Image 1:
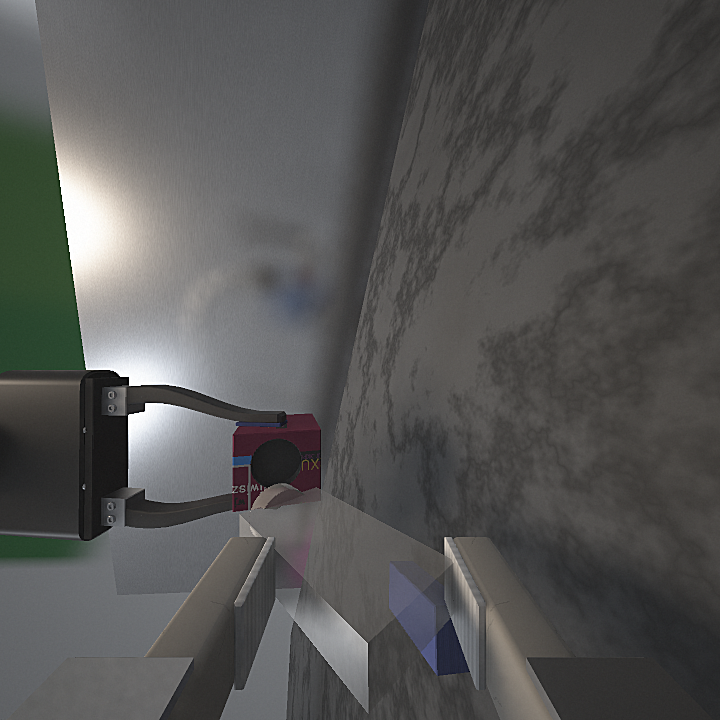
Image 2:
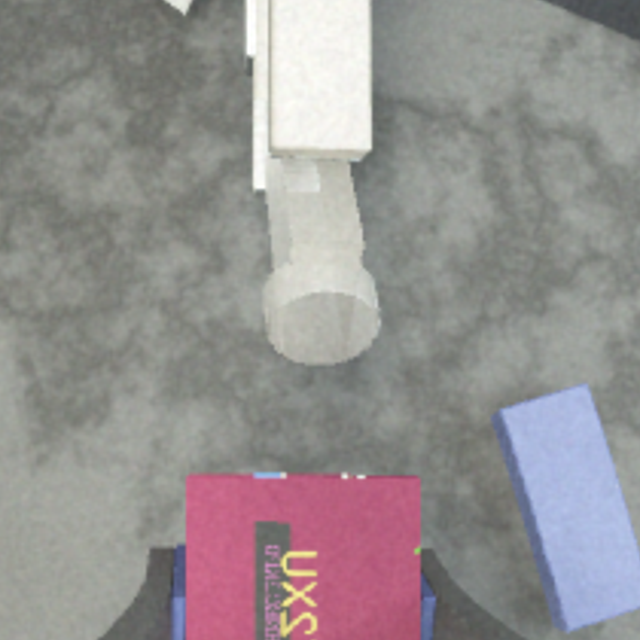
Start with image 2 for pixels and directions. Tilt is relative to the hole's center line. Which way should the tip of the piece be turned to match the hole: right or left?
Left
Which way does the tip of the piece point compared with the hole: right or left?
Right
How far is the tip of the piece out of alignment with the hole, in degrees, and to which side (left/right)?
4 degrees, right
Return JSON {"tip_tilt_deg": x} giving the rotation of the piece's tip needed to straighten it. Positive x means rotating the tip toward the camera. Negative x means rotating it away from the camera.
{"tip_tilt_deg": -28}
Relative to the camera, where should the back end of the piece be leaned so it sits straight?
Toward the camera
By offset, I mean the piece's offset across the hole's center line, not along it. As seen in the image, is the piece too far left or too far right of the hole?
Too far right
